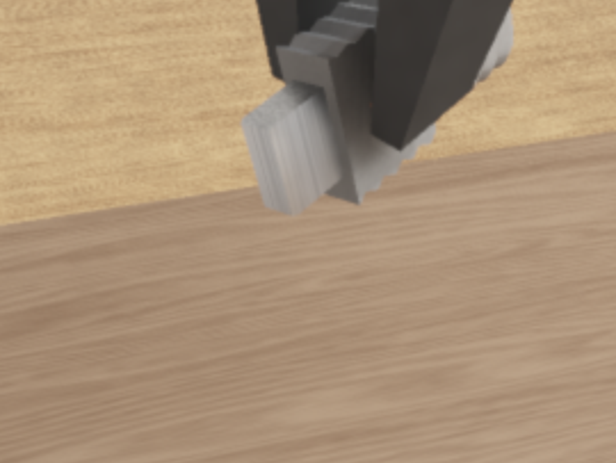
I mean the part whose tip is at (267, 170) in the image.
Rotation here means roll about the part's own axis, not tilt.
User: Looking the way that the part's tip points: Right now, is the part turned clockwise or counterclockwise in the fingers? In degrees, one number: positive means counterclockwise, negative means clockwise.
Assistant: -18

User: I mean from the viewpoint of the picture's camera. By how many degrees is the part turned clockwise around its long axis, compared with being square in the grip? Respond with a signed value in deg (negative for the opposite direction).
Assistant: -18
